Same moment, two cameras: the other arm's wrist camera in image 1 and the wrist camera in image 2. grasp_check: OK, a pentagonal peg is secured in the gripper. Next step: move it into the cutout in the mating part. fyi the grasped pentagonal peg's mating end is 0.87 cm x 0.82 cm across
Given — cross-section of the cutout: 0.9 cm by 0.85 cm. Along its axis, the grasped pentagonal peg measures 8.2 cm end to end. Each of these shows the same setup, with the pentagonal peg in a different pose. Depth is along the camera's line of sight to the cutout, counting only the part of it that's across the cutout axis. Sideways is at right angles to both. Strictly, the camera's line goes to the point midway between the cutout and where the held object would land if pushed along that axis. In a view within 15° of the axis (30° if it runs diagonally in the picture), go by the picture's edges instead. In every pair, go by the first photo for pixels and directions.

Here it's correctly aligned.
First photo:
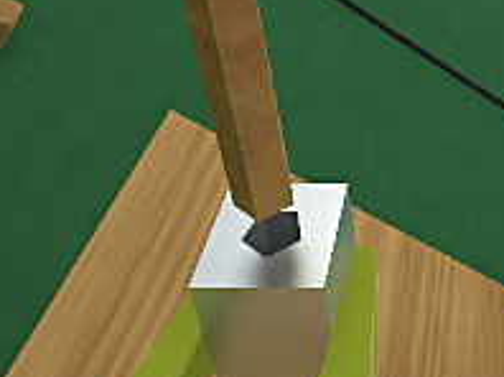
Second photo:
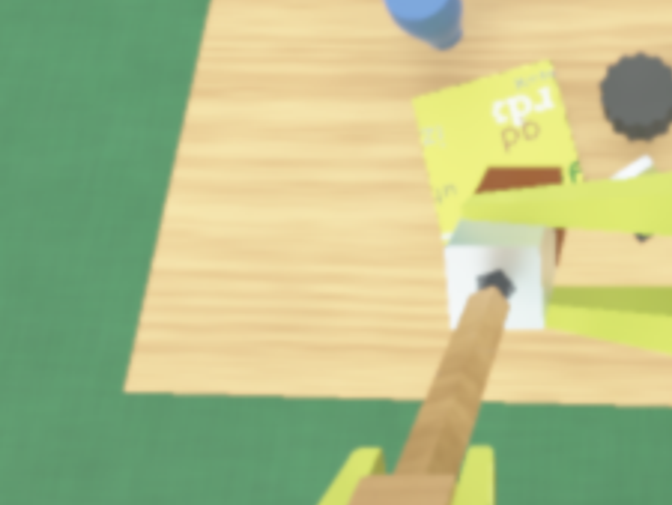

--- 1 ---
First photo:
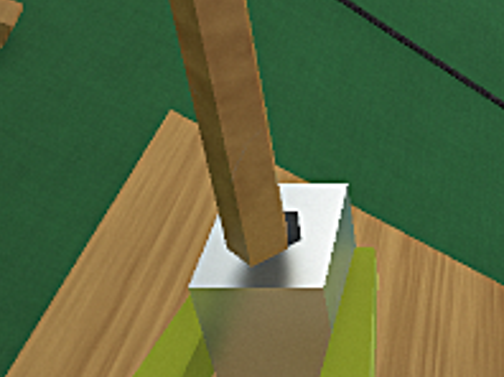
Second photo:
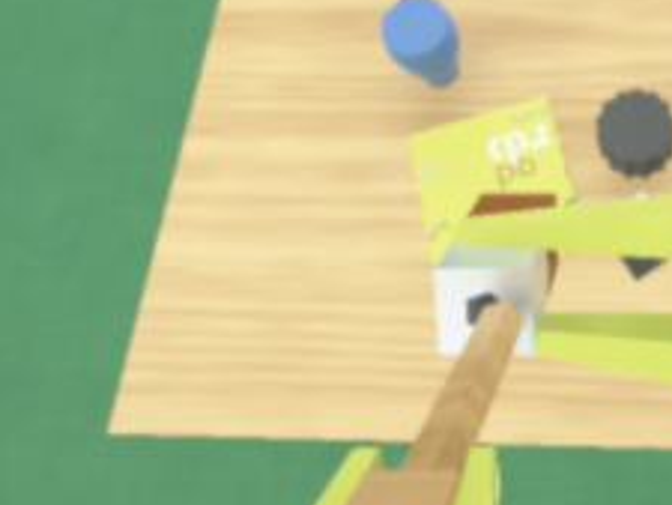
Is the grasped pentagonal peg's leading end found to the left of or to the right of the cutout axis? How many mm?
2.0 mm left
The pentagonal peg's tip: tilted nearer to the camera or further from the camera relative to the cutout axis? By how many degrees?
2° nearer

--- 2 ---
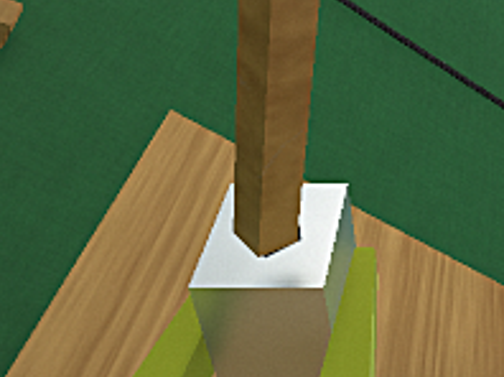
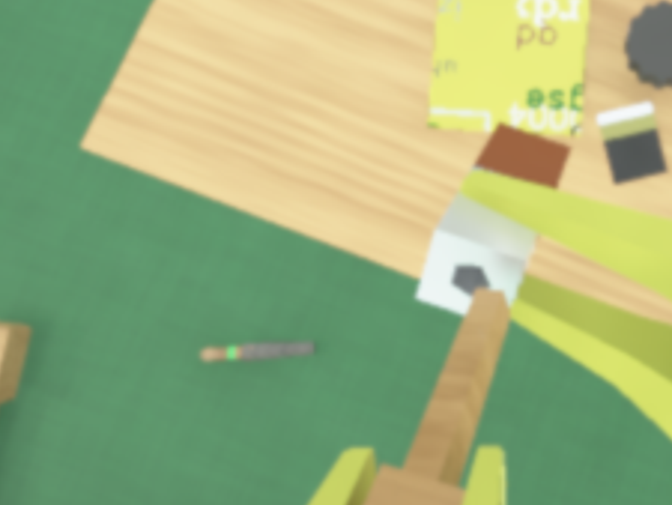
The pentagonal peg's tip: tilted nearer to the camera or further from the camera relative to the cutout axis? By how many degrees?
7° further

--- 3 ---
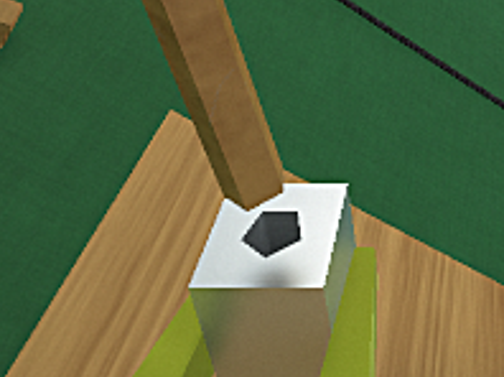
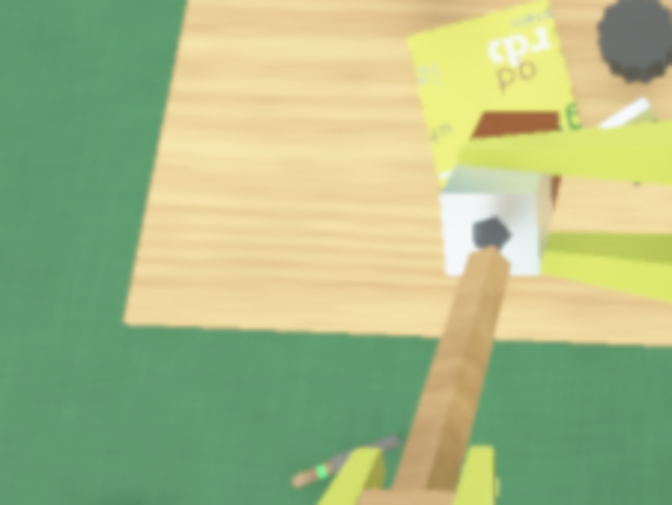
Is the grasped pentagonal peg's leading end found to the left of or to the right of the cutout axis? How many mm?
0.9 mm left
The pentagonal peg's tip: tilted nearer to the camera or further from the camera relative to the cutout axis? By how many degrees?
3° nearer
